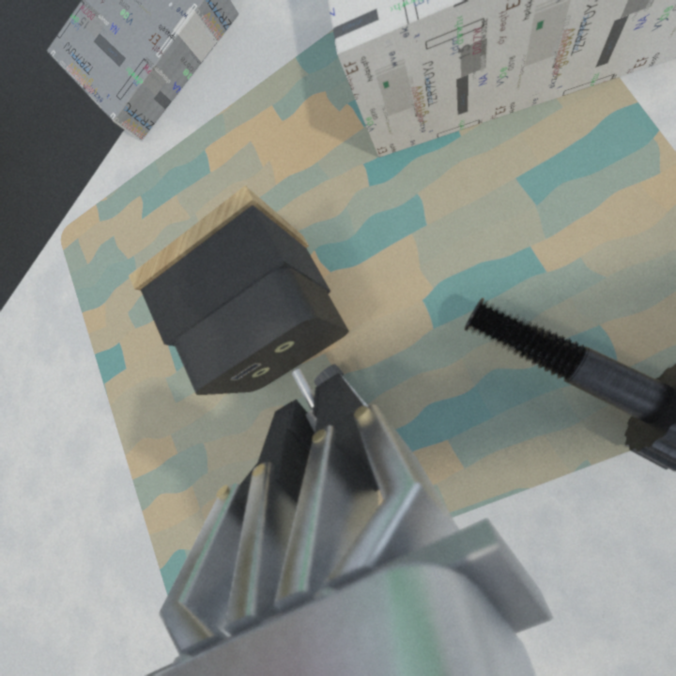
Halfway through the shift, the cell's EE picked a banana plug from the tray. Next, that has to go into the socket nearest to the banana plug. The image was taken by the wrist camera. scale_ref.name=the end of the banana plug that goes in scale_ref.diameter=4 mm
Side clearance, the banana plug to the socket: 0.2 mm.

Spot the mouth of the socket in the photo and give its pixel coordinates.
(284, 346)
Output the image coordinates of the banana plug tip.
(295, 369)
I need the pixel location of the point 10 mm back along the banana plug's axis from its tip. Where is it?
(306, 391)
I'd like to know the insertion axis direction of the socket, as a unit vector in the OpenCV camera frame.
[-0.47, -0.85, 0.24]
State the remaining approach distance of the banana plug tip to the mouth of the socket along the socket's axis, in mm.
10 mm
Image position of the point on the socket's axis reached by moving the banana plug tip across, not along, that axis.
(295, 369)
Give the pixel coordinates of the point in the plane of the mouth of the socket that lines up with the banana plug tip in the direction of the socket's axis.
(284, 347)
